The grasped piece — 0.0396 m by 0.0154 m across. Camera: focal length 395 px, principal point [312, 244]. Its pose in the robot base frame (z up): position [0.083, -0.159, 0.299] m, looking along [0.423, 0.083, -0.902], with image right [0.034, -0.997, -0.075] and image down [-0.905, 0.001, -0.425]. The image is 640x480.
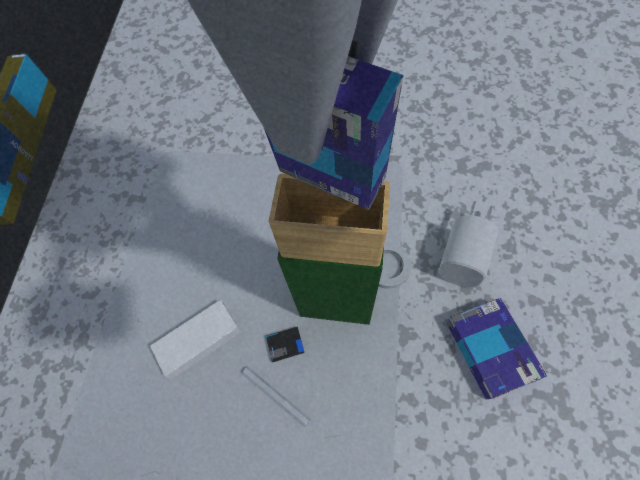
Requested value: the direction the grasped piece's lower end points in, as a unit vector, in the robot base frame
[0.14, -0.02, -0.99]

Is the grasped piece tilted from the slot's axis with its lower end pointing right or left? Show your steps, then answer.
Lower end at [332, 174]
30 mm back along its center line: [327, 132]
If it were straight, that would be at [329, 121]
The difference has a component of 2.5 px left
At about 3.03 px/mm, that's 2.5 / 3.03 = 0.8 mm
Its top leans asin(0.8 / 30) = 2° that way, so its lower end points right
So: right

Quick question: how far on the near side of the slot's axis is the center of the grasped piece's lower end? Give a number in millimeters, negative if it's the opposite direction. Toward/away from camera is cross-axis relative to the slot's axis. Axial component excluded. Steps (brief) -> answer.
Lower end at [332, 174], slot at [329, 202]
Gap along the axis ≈ 17.7 mm
Pushed straight in, it lands at [333, 197]
Its miss has a component of 4.4 px to the far side
Scale that way ≈ 1.95 px/mm
Offset = 4.4 / 1.95 = 2.3 mm
So: -2.3

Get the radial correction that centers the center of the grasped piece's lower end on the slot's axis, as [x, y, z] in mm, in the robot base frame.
[-2.3, 1.4, 0.0]

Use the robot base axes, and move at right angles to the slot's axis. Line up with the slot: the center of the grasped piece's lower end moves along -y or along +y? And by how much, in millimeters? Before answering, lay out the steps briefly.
Move right ≈ -1.6 mm, along [0.06, -1.00, 0.00]
Move to the far side ≈ -2.2 mm, along [1.00, 0.06, 0.00]
y: -1.6 × -1.0 + -2.2 × 0.06 = 1.5 mm
So: +y, 1.5 mm

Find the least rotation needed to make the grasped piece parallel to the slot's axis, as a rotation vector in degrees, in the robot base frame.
[1, 8, 0]

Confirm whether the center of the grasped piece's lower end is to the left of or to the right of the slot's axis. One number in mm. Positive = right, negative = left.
1.6

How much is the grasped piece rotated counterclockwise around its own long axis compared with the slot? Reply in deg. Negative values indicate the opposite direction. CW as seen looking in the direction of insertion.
-20

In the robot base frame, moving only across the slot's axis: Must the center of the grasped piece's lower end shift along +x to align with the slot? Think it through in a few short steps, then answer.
Move right ≈ -1.6 mm, along [0.06, -1.00, 0.00]
Move to the far side ≈ -2.2 mm, along [1.00, 0.06, 0.00]
x: -1.6 × 0.06 + -2.2 × 1.0 = -2.3 mm
So: no

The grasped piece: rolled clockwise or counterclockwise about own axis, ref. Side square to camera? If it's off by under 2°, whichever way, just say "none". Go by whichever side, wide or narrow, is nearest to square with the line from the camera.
clockwise

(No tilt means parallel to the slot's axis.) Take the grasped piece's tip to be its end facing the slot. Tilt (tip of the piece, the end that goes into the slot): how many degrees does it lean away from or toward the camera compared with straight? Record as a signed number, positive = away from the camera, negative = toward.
8°
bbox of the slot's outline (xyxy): [273, 177, 385, 229]
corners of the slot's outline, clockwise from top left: [282, 177], [385, 185], [381, 229], [273, 220]
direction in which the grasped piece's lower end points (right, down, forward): [0.10, 0.29, 0.95]
